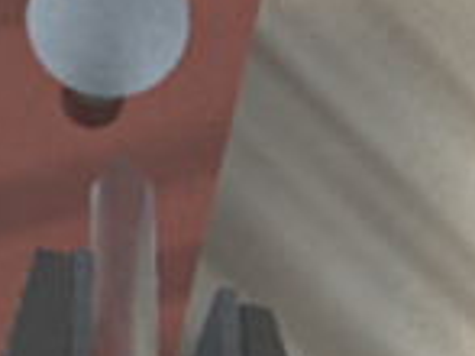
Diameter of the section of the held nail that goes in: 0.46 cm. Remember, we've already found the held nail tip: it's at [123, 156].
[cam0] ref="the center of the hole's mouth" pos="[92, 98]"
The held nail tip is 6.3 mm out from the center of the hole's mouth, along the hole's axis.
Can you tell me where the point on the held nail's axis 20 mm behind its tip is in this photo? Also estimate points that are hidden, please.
[122, 281]

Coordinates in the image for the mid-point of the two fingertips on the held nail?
[129, 344]

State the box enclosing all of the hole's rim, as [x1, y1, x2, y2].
[60, 68, 124, 129]

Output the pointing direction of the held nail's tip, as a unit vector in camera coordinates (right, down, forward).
[0.00, -0.50, 0.86]

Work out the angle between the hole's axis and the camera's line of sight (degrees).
22.7

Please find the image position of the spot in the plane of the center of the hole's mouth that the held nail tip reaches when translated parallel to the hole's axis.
[128, 124]

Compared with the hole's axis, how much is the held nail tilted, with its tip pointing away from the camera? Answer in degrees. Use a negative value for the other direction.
-0.8

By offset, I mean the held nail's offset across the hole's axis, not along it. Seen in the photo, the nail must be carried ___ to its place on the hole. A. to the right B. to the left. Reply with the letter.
B

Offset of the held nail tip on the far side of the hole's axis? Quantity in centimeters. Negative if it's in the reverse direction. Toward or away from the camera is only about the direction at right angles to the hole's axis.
0.15

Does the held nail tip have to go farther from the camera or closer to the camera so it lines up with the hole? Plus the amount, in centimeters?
0.15 cm closer

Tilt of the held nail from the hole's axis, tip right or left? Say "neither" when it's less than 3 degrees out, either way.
Left
